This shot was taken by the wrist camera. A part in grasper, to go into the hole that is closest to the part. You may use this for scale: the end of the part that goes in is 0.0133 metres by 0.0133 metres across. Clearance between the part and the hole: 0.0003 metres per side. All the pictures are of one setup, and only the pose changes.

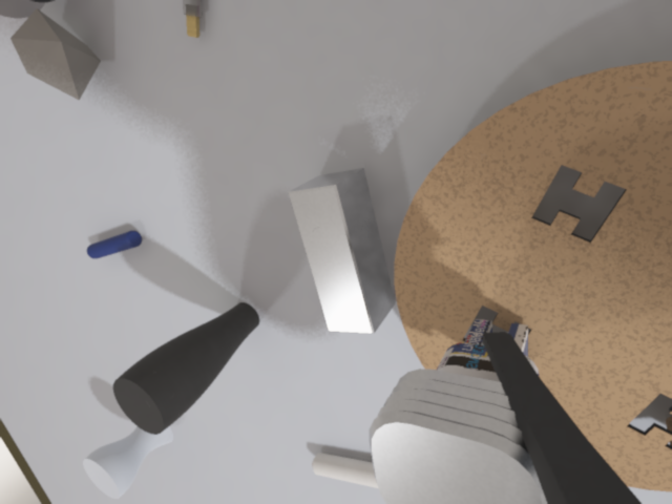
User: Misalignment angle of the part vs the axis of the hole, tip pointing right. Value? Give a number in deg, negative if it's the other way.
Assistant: +2
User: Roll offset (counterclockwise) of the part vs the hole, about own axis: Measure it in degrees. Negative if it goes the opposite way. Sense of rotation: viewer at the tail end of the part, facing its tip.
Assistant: +26
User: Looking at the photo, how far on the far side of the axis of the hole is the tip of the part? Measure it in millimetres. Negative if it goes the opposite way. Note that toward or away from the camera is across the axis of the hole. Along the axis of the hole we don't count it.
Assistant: +0.6
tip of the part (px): (502, 342)
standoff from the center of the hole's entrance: 1.5 mm

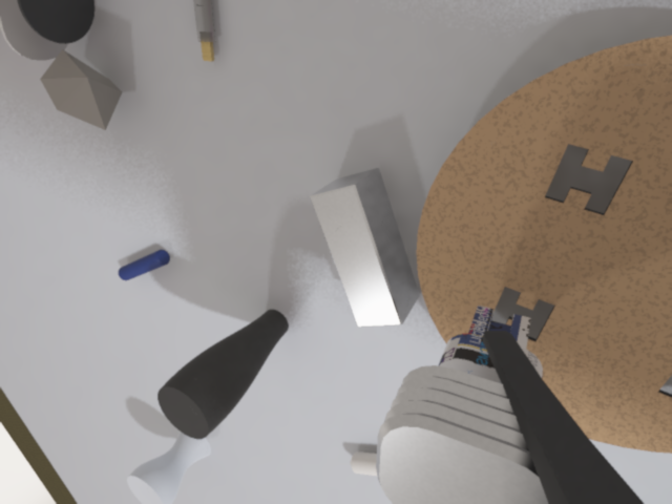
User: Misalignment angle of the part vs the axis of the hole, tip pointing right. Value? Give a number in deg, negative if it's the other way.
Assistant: -1
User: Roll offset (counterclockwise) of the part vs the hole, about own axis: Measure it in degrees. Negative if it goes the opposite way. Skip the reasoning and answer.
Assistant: +10
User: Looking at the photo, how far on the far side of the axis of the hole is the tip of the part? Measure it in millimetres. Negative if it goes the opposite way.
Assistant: -0.6
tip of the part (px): (499, 330)
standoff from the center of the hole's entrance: 11.1 mm

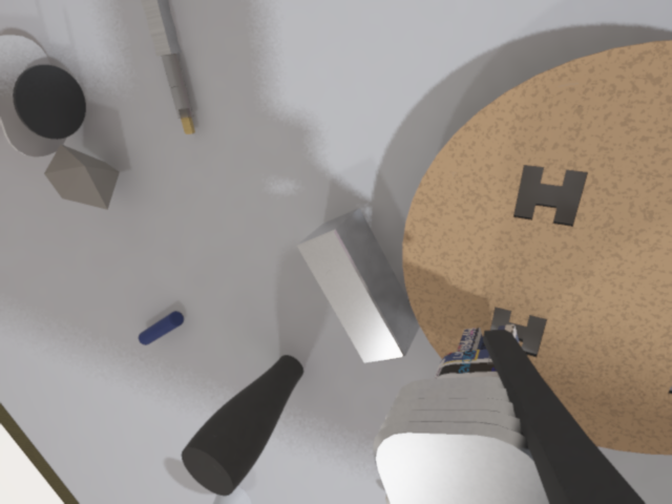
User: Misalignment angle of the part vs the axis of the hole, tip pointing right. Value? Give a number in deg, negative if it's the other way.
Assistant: 0
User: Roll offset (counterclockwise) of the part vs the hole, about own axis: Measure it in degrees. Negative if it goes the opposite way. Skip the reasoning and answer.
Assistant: +23
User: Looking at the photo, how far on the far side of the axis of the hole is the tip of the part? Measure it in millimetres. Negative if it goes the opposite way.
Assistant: +0.2
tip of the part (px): (494, 347)
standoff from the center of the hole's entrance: 8.9 mm

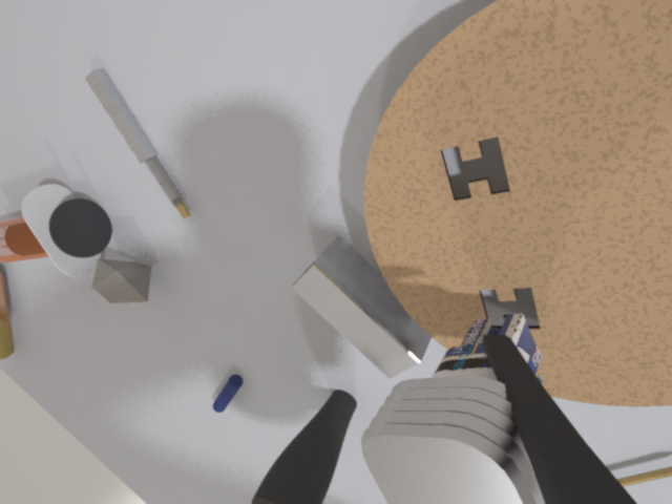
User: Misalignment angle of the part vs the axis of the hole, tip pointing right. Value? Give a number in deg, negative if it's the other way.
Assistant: +6
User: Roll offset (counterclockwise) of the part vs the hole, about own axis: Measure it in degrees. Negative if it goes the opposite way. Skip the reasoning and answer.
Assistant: +11
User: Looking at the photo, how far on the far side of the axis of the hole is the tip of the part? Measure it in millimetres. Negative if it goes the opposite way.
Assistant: +3.1
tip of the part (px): (507, 336)
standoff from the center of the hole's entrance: 7.7 mm

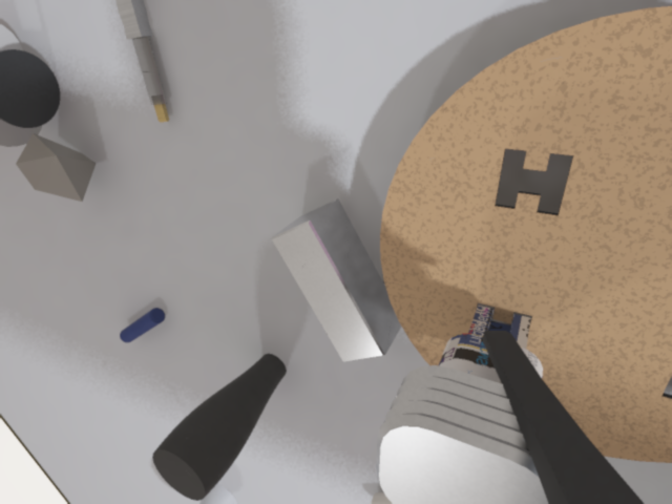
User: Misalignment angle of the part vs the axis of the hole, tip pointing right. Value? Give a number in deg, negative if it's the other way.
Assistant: 0
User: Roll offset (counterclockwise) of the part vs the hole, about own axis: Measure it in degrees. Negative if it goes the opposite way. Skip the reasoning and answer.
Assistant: 0
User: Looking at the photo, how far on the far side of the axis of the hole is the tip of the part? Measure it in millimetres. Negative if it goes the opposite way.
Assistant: 0.0
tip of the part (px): (499, 330)
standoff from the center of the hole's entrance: 0.1 mm

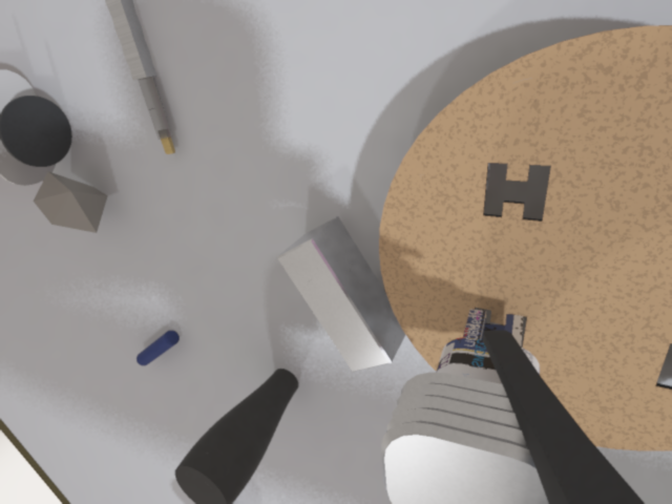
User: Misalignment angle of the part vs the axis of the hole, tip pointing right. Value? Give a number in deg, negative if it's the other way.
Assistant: -2
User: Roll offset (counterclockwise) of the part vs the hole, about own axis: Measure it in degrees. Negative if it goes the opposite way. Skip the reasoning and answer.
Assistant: +2
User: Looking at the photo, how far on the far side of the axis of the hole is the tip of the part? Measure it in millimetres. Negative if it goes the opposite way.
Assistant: -3.5
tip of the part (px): (494, 331)
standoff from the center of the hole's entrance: 5.1 mm
